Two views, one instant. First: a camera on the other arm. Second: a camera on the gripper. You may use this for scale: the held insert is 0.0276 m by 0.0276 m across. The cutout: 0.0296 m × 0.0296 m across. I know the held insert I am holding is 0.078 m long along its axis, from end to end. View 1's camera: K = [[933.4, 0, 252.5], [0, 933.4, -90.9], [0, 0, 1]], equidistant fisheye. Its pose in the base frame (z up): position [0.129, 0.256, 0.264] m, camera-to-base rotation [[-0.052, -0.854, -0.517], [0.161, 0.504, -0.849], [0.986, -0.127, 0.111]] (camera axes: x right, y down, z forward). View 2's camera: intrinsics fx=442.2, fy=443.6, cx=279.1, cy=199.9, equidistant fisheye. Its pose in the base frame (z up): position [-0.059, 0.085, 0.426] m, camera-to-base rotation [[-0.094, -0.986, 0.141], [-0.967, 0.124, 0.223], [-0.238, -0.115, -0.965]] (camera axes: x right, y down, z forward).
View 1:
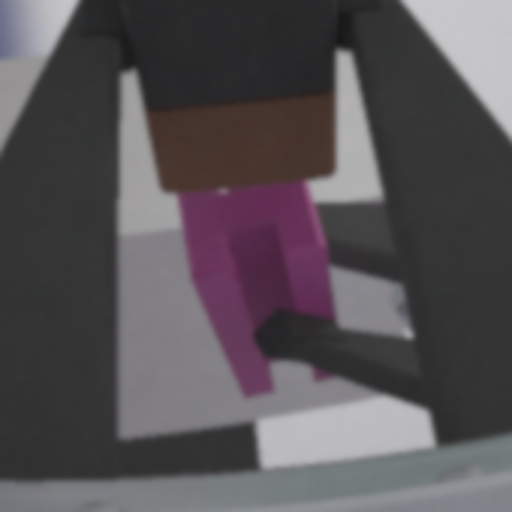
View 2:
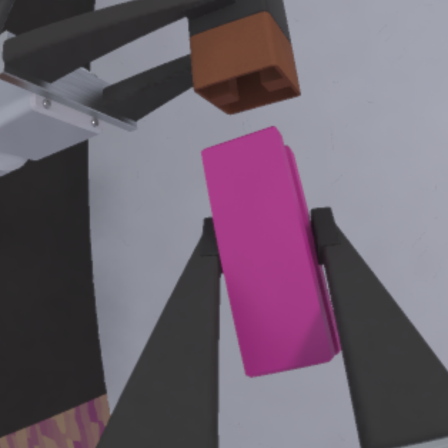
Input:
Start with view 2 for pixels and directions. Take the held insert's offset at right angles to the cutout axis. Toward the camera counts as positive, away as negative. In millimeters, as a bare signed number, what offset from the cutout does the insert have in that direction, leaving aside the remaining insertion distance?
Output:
-2.2
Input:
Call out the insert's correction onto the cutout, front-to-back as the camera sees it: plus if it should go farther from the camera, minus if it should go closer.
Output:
-2.2 mm
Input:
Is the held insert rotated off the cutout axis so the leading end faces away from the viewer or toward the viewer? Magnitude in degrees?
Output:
away, 7°
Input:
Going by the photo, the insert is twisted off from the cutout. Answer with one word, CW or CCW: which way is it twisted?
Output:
CW
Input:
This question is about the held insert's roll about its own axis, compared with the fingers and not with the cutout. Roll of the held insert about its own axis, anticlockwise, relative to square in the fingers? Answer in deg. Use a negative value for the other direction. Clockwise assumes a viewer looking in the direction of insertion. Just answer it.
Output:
15
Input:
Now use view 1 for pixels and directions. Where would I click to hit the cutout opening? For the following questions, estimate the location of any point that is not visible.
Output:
[241, 121]
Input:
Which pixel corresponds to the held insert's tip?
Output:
[245, 204]
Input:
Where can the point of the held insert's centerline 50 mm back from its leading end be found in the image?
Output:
[273, 303]
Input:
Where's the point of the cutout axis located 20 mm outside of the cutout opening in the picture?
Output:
[248, 185]
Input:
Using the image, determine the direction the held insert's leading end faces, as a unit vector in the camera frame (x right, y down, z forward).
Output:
[-0.13, -0.74, -0.66]
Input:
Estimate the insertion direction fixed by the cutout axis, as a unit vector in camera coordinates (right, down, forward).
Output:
[-0.06, -0.82, -0.57]
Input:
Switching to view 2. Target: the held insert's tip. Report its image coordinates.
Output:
[249, 149]
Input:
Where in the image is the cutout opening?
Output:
[249, 92]
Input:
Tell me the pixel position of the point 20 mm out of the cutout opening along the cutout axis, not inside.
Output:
[257, 142]
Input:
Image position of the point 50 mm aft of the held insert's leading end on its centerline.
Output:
[279, 283]
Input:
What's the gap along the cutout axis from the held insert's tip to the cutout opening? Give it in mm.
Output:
21.6 mm
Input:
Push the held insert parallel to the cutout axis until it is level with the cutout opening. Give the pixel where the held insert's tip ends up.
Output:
[241, 95]
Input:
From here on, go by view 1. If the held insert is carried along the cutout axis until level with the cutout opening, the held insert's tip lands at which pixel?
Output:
[238, 136]
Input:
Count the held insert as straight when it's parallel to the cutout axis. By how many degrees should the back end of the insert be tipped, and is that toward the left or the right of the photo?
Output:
5°, toward the left.
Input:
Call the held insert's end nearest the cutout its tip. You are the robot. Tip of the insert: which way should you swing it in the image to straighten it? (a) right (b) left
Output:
a
